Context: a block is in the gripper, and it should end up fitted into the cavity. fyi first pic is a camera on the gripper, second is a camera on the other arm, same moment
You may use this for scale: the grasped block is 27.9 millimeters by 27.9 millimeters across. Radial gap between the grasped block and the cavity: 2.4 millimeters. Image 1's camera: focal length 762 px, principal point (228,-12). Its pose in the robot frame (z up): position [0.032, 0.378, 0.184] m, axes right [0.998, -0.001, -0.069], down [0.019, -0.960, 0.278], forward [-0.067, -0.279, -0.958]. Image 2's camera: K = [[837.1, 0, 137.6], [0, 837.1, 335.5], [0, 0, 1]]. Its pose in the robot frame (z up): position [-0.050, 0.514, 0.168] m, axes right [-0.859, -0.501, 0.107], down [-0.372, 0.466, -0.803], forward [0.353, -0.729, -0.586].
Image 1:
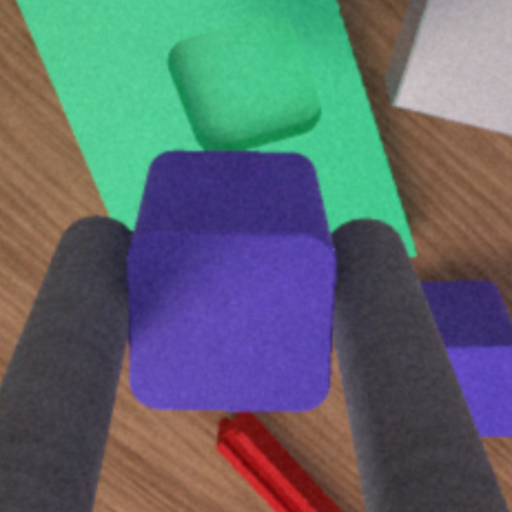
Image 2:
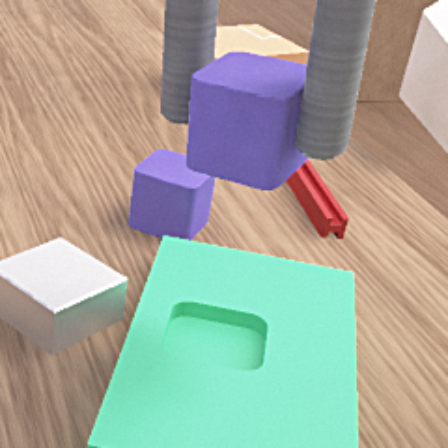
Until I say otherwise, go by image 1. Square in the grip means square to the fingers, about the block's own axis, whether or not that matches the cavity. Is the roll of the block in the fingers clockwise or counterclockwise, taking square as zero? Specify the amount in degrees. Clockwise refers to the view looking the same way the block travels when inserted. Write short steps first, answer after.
Across its leading end, its midline runs from (148,225) to (314,227)
Square in the fingers, that would run from (148,225) to (314,227)
So it's rolled about 0°
Final answer: 0°
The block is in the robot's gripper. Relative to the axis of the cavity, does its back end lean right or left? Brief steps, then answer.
Leading end at (231,226)
20 mm back along its center line: (231,300)
If it were straight, that would be at (222,307)
The difference has a component of 7.8 px right
At about 6.99 px/mm, that's 7.8 / 6.99 = 1.1 mm
Its back end leans asin(1.1 / 20) = 3° that way, so its leading end points left
Final answer: Right
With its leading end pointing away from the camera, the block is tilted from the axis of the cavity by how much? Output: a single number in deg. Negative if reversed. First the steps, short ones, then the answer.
If it were straight, the block would be seen about 34° from end-on
It's seen about 30° from end-on
Its back end leans 34 - 30 = 4° towards the camera, so its leading end points away from the camera
Final answer: 4
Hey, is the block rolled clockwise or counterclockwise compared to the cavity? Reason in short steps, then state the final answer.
Across its leading end, its midline runs from (148,225) to (314,227)
Matched to the cavity, that would run from (153,250) to (310,202)
So it's rolled about 20° clockwise
Final answer: Clockwise
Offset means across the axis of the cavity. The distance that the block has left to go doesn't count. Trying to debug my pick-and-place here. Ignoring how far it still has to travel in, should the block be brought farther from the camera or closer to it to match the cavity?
Farther
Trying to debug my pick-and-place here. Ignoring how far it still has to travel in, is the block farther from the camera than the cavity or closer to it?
Closer
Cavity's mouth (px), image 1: (244,87)
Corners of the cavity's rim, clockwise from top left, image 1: (159,46), (287,7), (328,127), (204,161)
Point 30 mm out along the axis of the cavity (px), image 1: (237,145)
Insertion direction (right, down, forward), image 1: [0.07, -0.28, 0.96]
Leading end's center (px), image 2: (247,161)
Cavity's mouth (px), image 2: (216,334)
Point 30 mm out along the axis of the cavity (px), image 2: (232,254)
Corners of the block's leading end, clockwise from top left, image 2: (180,167), (224,133), (312,156), (272,194)
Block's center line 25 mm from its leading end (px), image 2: (257,74)
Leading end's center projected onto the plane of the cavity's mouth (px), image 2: (212,334)
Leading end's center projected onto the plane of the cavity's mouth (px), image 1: (247,83)
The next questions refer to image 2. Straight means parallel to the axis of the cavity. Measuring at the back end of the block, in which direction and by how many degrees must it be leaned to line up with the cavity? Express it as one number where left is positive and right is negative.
-4°
